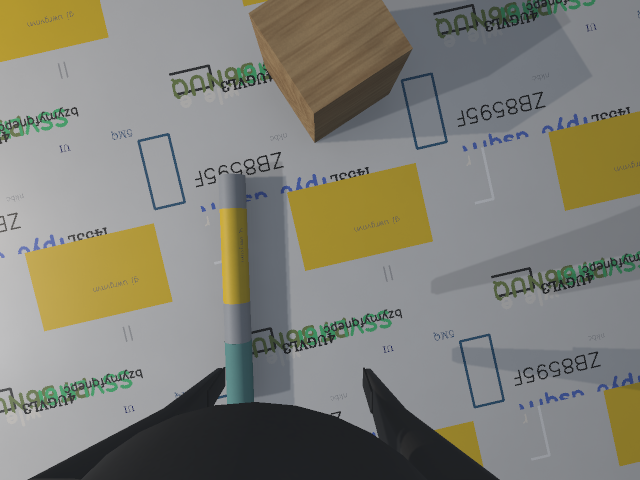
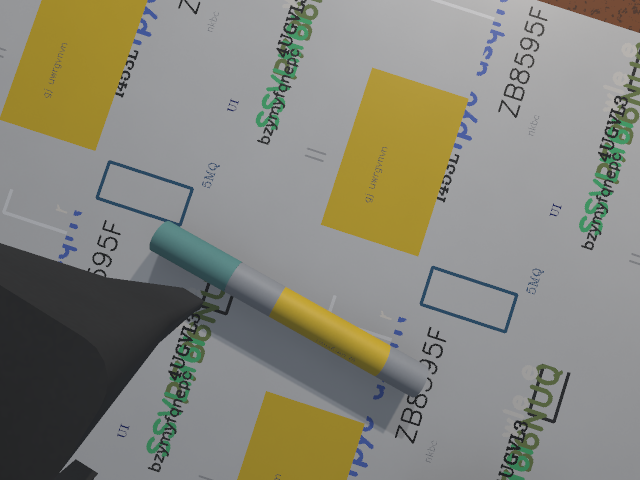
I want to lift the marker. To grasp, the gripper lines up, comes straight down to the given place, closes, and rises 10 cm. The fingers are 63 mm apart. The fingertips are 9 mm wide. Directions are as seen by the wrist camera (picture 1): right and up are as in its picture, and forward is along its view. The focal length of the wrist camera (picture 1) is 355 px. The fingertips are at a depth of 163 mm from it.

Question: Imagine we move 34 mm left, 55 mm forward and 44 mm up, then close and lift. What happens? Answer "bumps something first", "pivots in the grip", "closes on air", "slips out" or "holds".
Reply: holds

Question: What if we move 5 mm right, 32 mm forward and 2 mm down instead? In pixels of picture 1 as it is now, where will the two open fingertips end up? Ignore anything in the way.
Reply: (250, 357) and (365, 358)

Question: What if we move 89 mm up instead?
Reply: (225, 182) and (362, 183)

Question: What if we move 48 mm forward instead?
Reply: (247, 345) and (352, 346)

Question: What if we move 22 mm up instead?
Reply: (225, 328) and (362, 329)

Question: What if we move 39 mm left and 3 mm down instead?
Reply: (140, 383) and (277, 384)

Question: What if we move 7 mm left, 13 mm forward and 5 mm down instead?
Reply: (217, 376) and (344, 376)

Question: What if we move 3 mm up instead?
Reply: (225, 369) and (362, 369)
